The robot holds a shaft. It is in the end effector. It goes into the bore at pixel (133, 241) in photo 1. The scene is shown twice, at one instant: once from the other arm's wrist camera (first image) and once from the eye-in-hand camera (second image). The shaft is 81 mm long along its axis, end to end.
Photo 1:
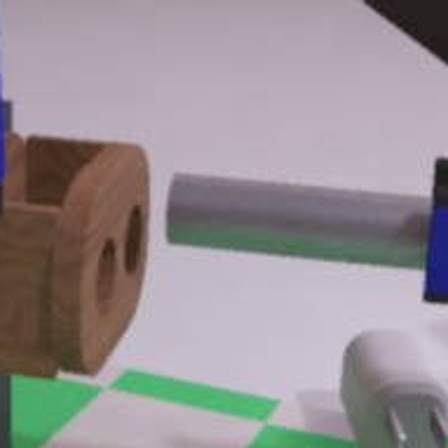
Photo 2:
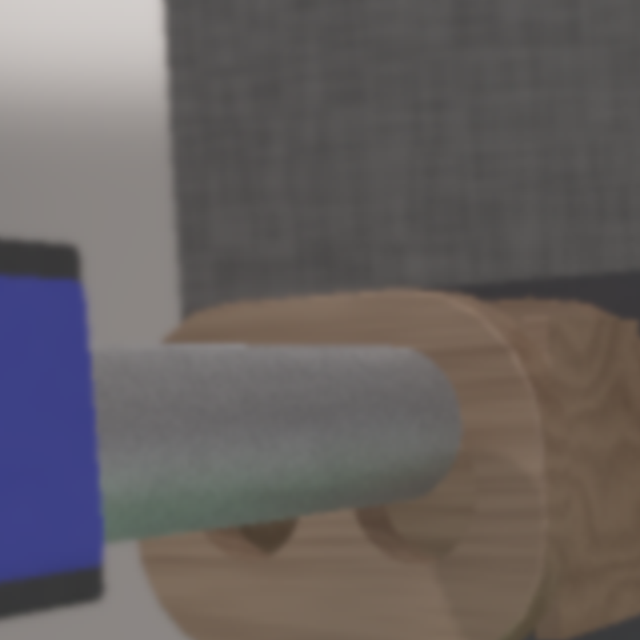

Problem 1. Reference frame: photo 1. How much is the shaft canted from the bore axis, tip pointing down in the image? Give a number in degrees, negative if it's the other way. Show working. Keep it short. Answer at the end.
Tip at [172, 208]
50 mm back along its center line: [401, 231]
If it were straight, that would be at [401, 231]
The difference has a component of 0.0 px down in the image
At about 4.71 px/mm, that's 0.0 / 4.71 = 0.0 mm
Its back end leans asin(0.0 / 50) = 0° that way
Answer: 0

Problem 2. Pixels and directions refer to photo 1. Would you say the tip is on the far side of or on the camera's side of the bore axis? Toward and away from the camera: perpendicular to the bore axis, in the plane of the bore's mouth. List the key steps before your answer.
Photo 1: tip at [172, 208], bore at [133, 241]
Photo 2: tip at [395, 424], bore at [411, 489]
Let g be the gap along the axis, d the offset away from photo 1's camera, and s the offset downward in photo 1
s ≈ -8.0 mm
In photo 1 it looks 7.9 mm out along the axis: 0.98 g + 0.21 d = 7.9
In photo 2 it looks 0.7 mm out along the axis: 0.56 g - 0.75 d + 0.35 s = 0.7
Solving: g = 7.8 mm, d = 1.2 mm
Answer: far side
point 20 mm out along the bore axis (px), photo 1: [222, 250]
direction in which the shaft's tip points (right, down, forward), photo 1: [-0.96, -0.09, 0.25]
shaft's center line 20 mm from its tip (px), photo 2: [271, 432]
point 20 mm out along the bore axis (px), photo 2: [296, 504]
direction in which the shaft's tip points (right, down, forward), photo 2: [0.47, -0.09, 0.88]
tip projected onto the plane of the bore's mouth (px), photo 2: [437, 422]
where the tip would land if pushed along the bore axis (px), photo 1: [138, 204]

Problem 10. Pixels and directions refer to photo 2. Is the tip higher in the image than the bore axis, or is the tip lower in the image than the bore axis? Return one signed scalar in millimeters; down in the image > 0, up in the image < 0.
-6.9
